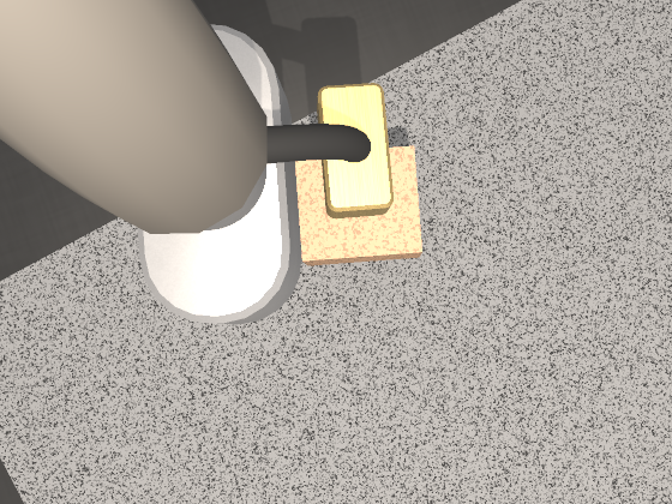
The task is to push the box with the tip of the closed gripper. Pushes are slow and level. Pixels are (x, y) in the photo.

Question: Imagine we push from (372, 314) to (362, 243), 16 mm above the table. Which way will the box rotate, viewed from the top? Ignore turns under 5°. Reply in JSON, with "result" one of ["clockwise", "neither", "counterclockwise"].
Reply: {"result": "neither"}
